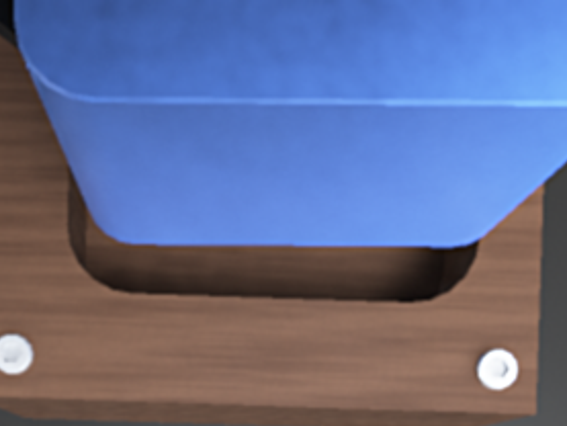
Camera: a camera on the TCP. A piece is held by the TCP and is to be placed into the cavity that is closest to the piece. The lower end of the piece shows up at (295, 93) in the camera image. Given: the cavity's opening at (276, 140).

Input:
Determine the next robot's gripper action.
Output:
It's lined up and straight, so slide it straight in.
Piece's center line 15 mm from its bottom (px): (312, 17)
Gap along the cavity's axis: 13 mm
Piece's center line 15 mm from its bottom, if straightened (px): (312, 16)
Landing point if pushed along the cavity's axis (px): (284, 142)
